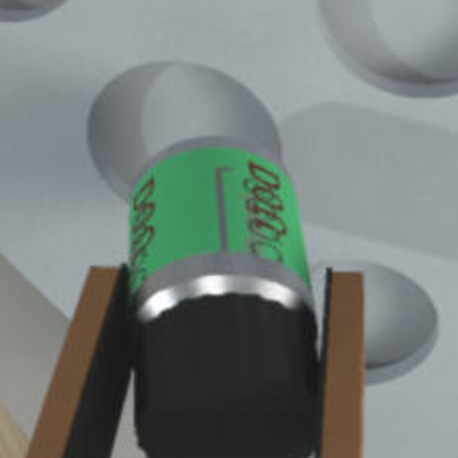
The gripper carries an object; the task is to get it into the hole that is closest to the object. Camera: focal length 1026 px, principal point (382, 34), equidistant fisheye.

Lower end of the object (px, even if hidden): (211, 191)
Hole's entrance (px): (182, 147)
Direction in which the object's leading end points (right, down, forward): [-0.18, -0.54, 0.82]
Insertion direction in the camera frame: [0.03, -0.47, 0.88]
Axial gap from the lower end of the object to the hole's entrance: 12.7 mm
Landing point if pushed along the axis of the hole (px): (225, 141)
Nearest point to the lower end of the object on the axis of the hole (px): (166, 197)
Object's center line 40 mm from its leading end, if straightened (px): (156, 399)
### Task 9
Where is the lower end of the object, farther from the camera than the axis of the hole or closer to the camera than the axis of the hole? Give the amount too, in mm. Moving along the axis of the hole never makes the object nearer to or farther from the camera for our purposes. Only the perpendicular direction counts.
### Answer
Closer, 3.5 mm
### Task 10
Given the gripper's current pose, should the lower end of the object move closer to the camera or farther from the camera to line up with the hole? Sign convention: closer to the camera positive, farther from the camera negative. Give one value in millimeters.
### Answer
-3.5
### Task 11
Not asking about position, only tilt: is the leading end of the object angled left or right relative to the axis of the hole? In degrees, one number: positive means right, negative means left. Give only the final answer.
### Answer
-13
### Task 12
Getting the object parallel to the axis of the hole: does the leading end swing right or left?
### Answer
Right
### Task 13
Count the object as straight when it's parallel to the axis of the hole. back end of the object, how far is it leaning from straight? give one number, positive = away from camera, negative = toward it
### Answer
+2°
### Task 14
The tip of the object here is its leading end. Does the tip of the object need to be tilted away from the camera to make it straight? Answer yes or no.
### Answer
yes
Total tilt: 13°
